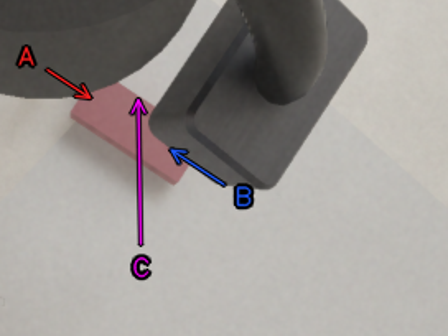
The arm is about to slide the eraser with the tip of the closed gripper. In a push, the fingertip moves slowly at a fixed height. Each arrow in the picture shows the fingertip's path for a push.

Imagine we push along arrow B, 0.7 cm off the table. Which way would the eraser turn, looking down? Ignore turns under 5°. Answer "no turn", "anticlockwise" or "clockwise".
no turn
